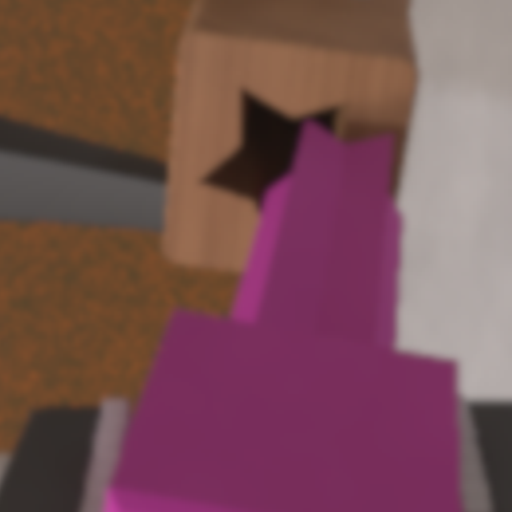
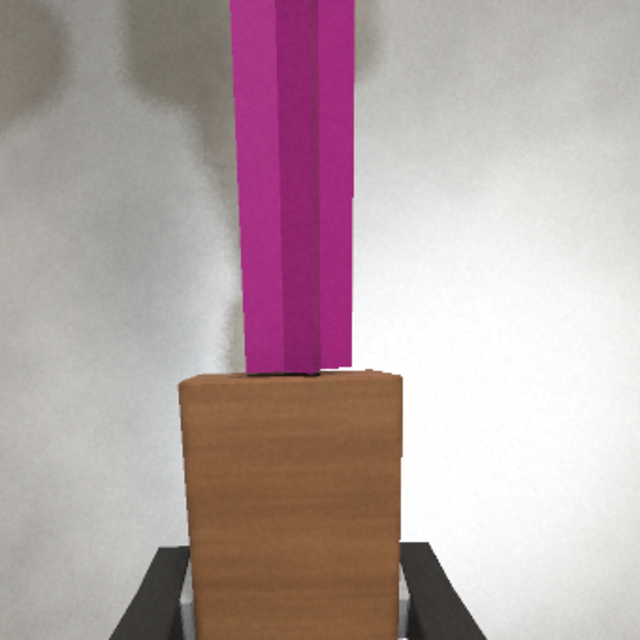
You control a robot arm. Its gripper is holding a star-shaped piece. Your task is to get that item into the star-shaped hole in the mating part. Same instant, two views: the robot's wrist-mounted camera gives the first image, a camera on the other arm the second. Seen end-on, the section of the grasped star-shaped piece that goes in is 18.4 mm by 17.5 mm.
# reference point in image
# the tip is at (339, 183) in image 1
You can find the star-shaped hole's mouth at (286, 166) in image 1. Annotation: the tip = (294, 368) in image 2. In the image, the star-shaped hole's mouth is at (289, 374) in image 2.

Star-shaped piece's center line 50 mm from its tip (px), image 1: (310, 352)
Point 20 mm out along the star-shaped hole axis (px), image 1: (281, 223)
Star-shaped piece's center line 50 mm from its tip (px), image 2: (287, 9)
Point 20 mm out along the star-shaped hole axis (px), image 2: (285, 237)
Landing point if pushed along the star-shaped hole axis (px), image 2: (294, 372)
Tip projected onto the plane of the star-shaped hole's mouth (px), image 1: (339, 181)

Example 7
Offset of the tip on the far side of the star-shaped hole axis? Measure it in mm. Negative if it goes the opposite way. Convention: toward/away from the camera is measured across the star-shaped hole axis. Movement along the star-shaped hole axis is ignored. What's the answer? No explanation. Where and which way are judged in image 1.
1.7

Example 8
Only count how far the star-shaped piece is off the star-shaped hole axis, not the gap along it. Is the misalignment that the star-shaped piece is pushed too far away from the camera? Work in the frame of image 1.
Yes

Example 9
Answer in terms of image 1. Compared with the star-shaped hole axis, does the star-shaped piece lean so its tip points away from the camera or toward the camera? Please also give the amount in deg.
0°

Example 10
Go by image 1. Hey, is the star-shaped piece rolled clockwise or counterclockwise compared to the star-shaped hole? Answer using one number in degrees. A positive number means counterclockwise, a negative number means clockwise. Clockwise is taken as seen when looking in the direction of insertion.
-2

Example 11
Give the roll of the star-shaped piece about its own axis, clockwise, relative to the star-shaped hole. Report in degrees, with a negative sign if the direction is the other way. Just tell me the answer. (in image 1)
2

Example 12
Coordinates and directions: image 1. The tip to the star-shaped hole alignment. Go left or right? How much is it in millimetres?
Left, 7.1 mm

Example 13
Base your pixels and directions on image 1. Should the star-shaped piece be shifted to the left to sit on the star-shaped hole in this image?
Yes

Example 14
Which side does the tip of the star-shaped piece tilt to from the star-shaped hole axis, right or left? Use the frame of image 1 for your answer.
Right

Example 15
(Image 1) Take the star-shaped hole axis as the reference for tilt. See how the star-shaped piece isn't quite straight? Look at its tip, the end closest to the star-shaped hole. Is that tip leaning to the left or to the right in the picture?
Right

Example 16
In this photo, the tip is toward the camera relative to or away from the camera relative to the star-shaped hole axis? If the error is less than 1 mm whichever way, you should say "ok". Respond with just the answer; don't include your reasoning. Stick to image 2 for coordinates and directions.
Away
